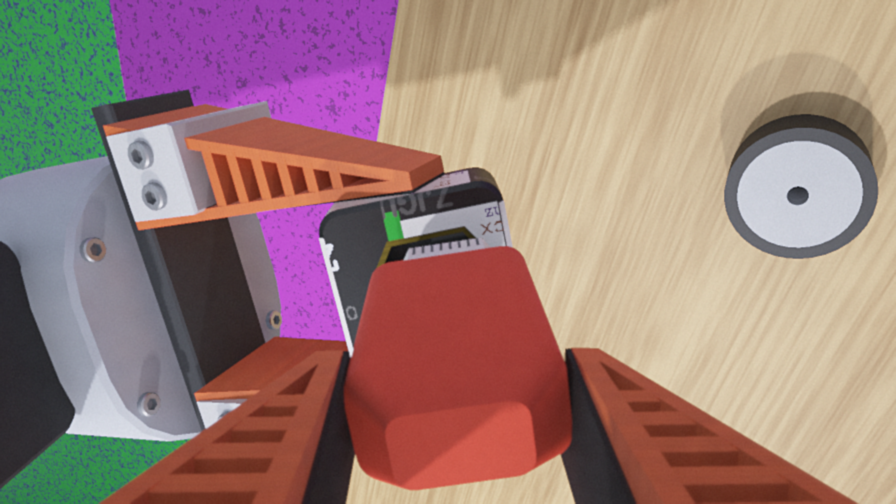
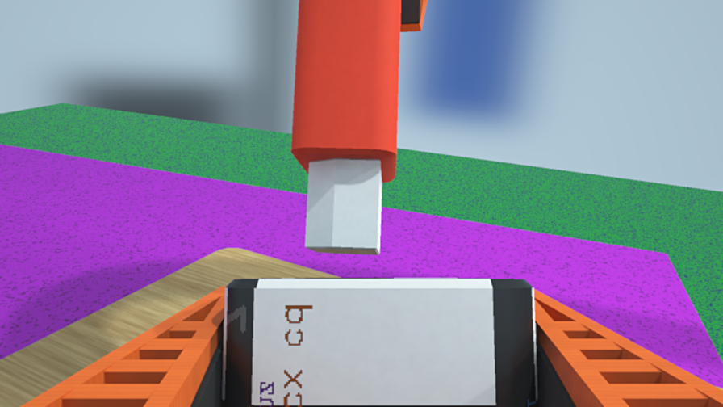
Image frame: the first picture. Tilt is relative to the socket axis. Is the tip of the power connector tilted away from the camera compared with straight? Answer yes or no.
no
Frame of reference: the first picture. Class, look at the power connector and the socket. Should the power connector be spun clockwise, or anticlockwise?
anticlockwise
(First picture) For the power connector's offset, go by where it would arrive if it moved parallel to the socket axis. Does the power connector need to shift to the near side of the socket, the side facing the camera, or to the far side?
far
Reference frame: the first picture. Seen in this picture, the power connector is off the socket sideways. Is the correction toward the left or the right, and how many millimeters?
Toward the left, 2.9 mm
